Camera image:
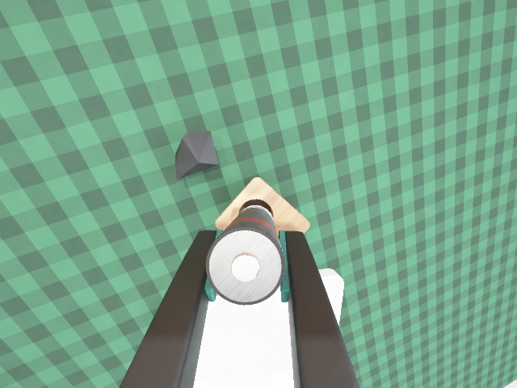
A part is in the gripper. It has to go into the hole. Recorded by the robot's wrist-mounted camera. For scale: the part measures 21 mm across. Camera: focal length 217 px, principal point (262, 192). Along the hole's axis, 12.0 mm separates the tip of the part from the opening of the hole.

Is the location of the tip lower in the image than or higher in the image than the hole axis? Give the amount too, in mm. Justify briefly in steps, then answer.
Tip at (255, 223), hole at (255, 216)
Gap along the axis ≈ 12.0 mm
Pushed straight in, it lands at (255, 219)
Its miss has a component of 3.0 px toward the bottom of the picture
Scale that way ≈ 1.56 px/mm
Offset = 3.0 / 1.56 = 1.9 mm
Answer: 1.9 mm lower
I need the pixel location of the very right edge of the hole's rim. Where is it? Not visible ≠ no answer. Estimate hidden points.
(273, 216)
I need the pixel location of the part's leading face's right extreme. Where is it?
(273, 223)
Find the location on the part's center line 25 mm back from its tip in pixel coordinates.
(253, 231)
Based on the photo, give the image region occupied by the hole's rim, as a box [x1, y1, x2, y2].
[238, 199, 273, 234]
